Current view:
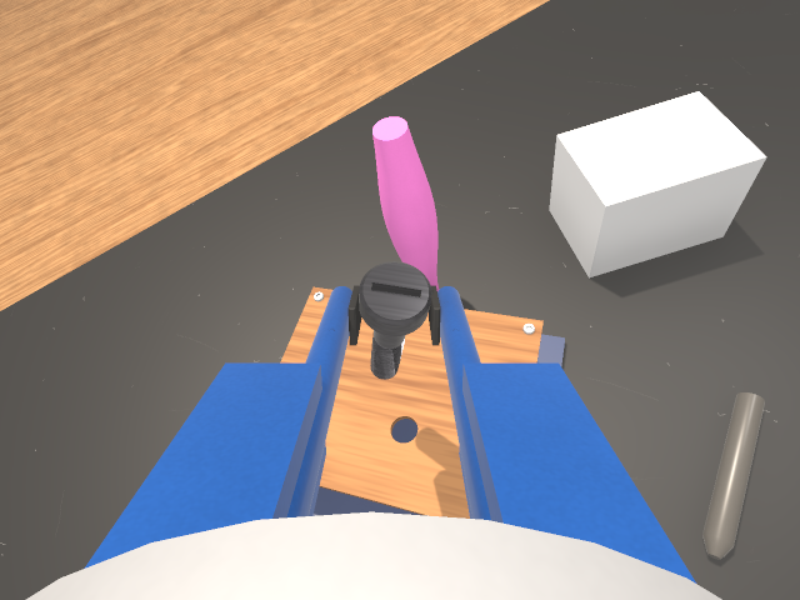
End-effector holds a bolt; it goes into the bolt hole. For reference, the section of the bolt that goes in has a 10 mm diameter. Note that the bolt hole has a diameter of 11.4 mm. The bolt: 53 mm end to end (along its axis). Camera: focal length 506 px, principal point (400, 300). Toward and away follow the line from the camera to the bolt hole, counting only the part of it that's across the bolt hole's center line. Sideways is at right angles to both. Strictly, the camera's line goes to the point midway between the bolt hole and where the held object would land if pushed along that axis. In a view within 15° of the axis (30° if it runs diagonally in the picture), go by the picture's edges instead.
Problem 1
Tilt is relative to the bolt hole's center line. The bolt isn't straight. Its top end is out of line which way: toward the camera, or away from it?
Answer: toward
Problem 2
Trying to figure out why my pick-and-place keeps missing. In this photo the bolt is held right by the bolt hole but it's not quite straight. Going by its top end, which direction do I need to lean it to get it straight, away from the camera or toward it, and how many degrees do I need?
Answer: Away from the camera, 10°
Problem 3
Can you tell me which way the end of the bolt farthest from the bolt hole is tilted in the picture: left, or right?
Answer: Right
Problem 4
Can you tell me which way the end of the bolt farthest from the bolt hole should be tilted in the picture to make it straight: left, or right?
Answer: Left
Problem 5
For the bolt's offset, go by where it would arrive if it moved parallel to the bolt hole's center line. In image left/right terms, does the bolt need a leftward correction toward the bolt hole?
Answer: Yes
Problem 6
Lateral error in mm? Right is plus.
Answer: 3.6 mm
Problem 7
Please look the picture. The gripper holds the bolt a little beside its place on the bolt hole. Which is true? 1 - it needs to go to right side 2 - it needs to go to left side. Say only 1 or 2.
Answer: 2
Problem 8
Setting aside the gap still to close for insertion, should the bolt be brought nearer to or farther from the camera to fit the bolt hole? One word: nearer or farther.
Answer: nearer
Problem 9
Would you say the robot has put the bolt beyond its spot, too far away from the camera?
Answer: Yes
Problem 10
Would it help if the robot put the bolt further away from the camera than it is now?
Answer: No
